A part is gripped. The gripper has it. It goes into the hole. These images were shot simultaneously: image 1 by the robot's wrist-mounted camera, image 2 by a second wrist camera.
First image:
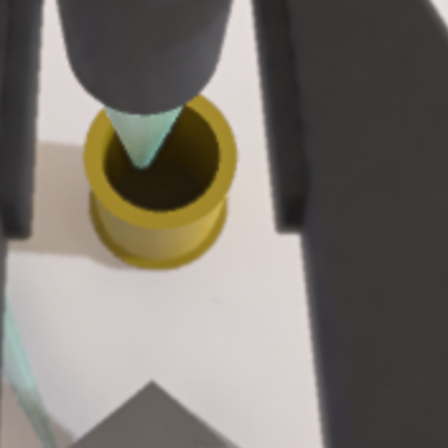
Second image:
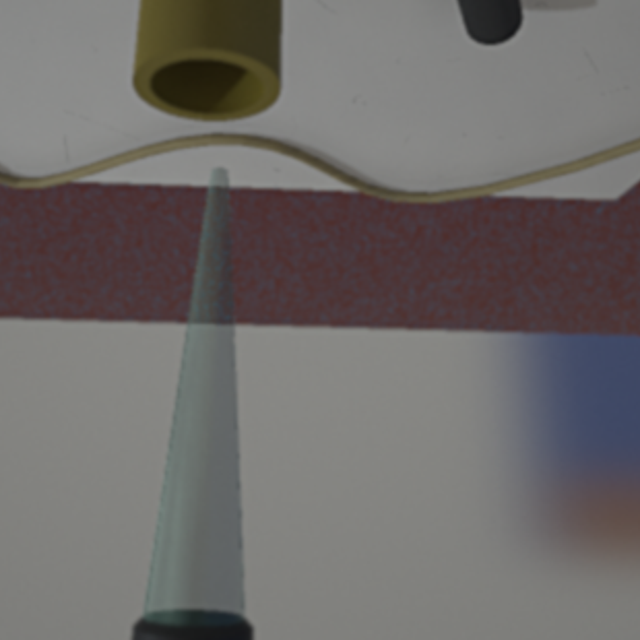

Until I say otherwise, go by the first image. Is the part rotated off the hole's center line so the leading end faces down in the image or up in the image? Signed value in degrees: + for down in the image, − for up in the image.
1.5
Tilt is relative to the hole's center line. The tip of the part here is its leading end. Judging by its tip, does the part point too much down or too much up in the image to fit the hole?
down
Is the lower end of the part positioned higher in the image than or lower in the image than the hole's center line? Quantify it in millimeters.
Lower, 3.0 mm
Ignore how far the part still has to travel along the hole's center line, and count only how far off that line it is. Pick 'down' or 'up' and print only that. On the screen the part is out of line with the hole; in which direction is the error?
down
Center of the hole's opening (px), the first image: [160, 155]
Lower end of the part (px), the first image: [141, 159]
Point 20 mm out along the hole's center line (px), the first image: [161, 130]
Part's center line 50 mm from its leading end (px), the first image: [143, 58]
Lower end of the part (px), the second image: [219, 170]
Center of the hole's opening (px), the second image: [207, 88]
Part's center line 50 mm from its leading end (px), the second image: [196, 571]
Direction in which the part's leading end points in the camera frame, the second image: [0.03, -0.94, 0.35]
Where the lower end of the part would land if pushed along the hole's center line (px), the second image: [224, 79]
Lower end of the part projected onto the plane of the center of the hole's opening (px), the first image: [142, 175]
